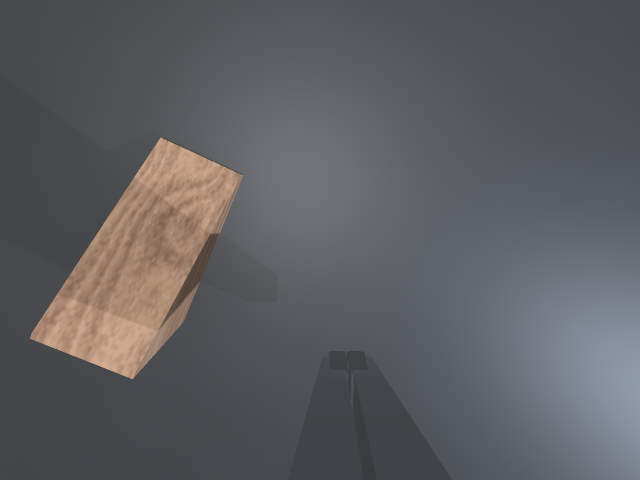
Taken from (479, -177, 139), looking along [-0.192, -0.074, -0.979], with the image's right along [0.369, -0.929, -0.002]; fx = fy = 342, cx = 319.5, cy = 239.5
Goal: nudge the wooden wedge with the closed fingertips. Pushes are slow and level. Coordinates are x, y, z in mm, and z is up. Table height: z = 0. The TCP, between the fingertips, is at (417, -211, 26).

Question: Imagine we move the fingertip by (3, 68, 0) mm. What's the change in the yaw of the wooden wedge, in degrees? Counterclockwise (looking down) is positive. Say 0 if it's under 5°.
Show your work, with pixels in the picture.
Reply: The push goes from (346, 366) to (169, 292).
In the picture, it goes mostly left.
The center of mass is at (149, 266). Projected to the push's height, it's at (132, 276).
The push's line passes through the center of mass.
Pushing left, through the center of mass, slides it with almost no turn.
Answer: 0

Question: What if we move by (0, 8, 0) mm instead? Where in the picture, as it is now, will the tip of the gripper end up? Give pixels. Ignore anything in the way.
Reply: (325, 358)

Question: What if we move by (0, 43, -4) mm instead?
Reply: (236, 320)

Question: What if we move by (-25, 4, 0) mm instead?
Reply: (310, 418)

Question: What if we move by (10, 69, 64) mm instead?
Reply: (3, 396)
